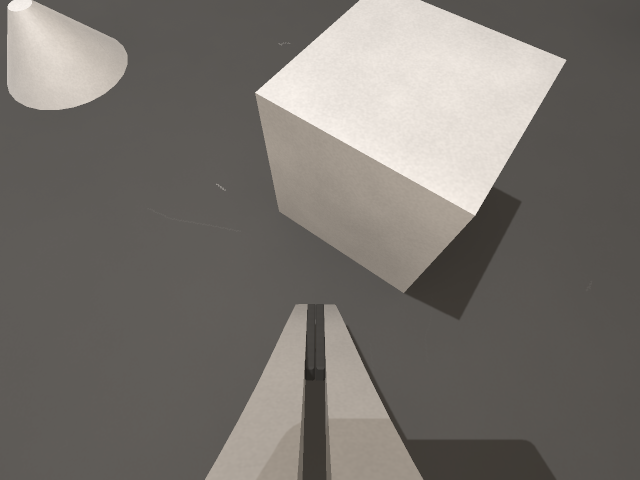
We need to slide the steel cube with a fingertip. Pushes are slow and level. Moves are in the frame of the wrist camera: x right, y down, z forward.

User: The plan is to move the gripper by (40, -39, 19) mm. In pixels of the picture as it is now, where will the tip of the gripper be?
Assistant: (428, 189)

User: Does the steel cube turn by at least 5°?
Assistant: Yes
